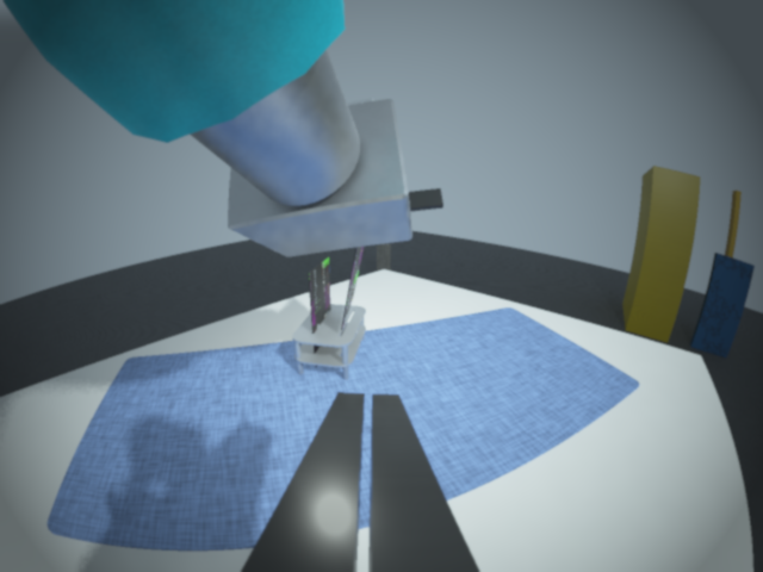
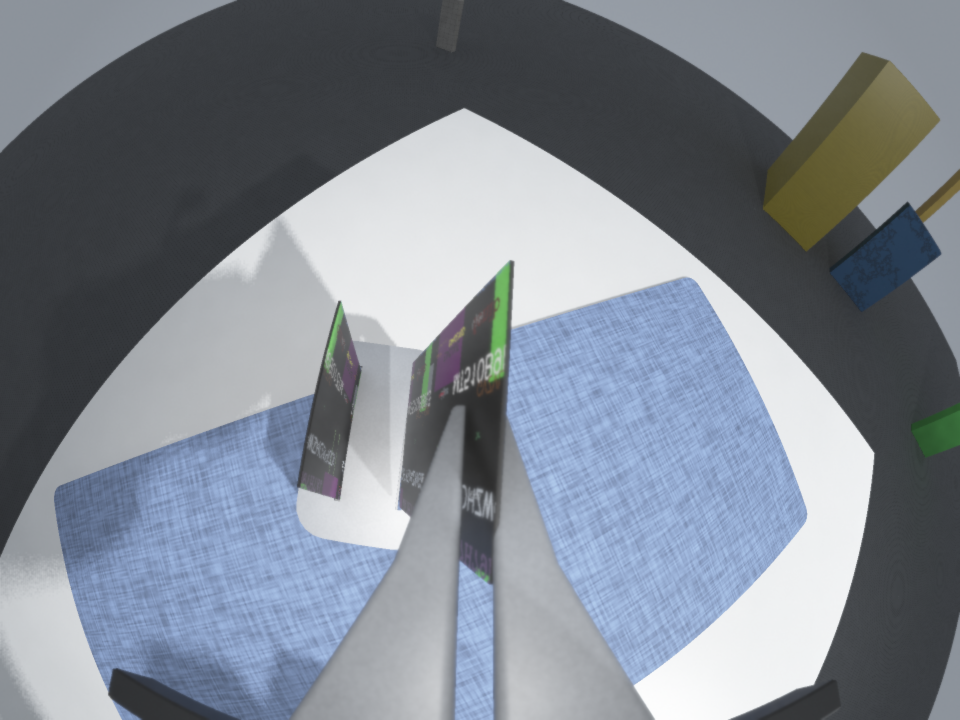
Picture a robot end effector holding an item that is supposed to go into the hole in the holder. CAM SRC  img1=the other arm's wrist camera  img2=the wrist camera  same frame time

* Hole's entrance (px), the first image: (347, 321)
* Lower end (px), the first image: (347, 312)
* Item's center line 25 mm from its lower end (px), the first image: (352, 288)
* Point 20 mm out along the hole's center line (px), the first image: (347, 300)
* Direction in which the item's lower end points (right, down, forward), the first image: [-0.20, 0.85, 0.49]
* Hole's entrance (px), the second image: (406, 439)
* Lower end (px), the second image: (406, 434)
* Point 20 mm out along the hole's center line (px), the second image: (405, 427)
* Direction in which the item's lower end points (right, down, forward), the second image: [-0.37, 0.20, 0.91]
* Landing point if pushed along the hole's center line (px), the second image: (406, 439)
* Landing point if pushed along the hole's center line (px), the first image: (347, 321)
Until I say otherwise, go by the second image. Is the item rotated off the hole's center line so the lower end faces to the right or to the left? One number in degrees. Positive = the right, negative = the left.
-12
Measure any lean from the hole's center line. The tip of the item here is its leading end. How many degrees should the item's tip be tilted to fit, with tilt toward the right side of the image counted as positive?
12°
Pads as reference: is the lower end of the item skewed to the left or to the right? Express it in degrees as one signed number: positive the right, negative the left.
-21
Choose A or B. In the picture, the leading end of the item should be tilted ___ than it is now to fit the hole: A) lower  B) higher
A
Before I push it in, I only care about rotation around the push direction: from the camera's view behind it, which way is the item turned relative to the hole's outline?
Counterclockwise
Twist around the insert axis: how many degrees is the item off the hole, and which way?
3°, counterclockwise
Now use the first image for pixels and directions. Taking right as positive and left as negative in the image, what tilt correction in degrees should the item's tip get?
10°
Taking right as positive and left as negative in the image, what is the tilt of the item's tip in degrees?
-10°
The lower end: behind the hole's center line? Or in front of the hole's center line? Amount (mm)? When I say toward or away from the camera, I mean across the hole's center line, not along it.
0.0 mm
